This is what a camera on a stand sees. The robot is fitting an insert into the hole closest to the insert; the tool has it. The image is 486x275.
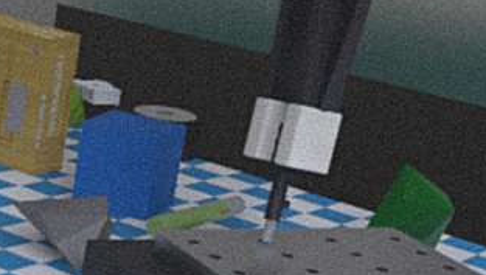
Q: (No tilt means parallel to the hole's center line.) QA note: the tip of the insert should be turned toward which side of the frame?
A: Right
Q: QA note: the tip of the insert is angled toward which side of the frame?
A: Left
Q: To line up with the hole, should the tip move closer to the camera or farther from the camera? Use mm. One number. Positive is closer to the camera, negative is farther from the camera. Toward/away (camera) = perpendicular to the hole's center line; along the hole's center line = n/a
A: -2.2
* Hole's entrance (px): (263, 240)
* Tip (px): (266, 241)
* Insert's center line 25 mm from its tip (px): (282, 176)
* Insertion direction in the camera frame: [-0.11, 0.93, 0.35]
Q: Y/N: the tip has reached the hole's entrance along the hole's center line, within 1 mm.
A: Yes
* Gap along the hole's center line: 0.5 mm
